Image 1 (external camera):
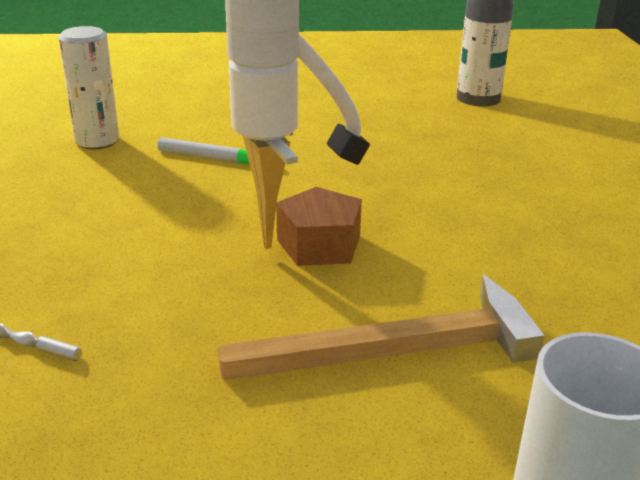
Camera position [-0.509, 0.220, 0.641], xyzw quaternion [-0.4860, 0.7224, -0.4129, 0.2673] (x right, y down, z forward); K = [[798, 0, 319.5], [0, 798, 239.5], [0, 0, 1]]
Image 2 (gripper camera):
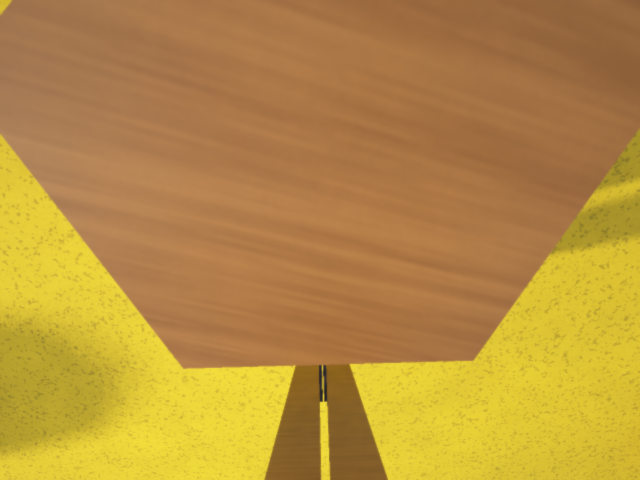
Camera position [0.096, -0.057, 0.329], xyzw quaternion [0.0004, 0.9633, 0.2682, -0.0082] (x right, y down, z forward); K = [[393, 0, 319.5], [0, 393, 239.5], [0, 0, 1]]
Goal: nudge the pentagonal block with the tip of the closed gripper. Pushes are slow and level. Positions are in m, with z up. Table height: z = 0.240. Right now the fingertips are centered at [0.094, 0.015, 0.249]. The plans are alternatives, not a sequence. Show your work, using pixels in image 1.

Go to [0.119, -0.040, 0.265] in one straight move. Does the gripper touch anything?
Path of the gripper's tip: [267, 247] to [312, 210]
Height above the table: 0.009 m to 0.025 m
After 0.018 m, a finger hits the pentagonal block at [280, 207].
Answer: Yes

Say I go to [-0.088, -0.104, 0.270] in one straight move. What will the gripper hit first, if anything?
Path of the gripper's tip: [267, 247] to [485, 309]
Height above the table: 0.009 m to 0.030 m
After 0.028 m, a finger hits the pentagonal block at [292, 222].
Answer: The pentagonal block

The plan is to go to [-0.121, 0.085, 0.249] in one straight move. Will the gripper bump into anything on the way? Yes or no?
Path of the gripper's tip: [267, 247] to [276, 418]
Height above the table: 0.009 m to 0.009 m
After 0.142 m, a finger hits the hammer at [270, 338].
Answer: Yes

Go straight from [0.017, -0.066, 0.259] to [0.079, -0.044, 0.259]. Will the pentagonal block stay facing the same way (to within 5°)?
Center of mass: [320, 226]
Path: [382, 263] to [331, 234]
The line of the push goes through the center of mass.
That leaves almost no lever to turn it.
Answer: Yes.

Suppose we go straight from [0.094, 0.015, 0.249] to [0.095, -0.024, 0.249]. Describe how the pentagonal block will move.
Center of mass: [320, 226]
Path: [267, 247] to [306, 239]
Looking along the push, its line passes 0.001 m left of the center of mass.
That leaves almost no lever to turn it.
Answer: It slides along with almost no turn.

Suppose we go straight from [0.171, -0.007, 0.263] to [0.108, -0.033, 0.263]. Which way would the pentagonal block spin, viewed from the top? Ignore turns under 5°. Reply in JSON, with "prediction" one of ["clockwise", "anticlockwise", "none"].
Center of mass: [320, 226]
Path: [262, 194] to [309, 218]
The line of the push goes through the center of mass.
That leaves almost no lever to turn it.
Answer: {"prediction": "none"}

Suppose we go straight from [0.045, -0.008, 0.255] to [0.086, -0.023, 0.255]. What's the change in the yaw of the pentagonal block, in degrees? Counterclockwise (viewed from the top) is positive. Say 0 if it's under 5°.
Center of mass: [320, 226]
Path: [310, 264] to [308, 239]
Looking along the push, its line passes 0.012 m left of the center of mass.
Pushing on the left turns it clockwise.
Answer: -16
